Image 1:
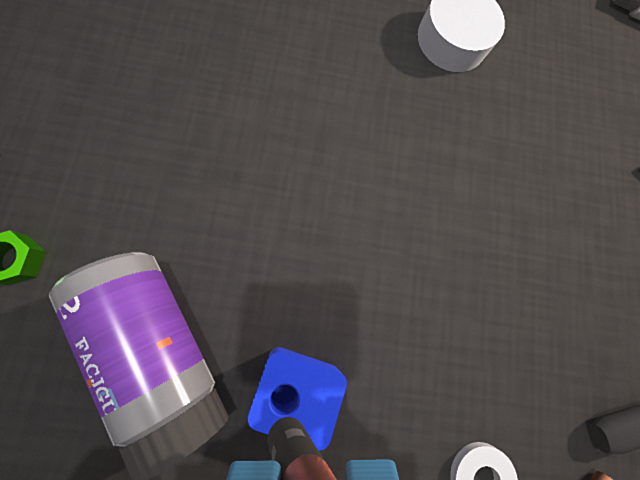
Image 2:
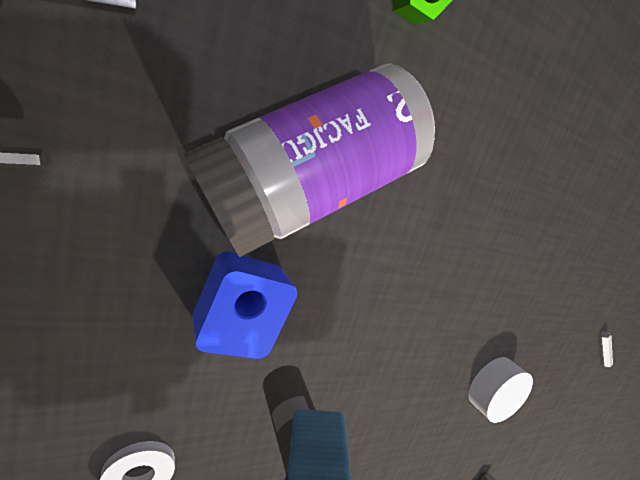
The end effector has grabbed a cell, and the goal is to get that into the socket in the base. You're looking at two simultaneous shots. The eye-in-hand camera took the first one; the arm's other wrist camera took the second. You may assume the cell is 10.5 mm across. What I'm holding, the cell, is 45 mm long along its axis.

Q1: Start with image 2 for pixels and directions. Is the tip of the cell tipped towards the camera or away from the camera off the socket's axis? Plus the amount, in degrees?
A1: towards, 7.5°
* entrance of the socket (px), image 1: (284, 400)
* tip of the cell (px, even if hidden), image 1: (286, 436)
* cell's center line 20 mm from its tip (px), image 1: (301, 471)
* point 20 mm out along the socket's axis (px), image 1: (285, 416)
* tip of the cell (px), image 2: (281, 378)
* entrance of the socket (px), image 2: (250, 304)
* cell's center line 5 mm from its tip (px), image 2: (287, 394)
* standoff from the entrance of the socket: 37.8 mm
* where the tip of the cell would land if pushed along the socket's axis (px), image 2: (250, 304)
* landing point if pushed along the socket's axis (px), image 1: (284, 400)
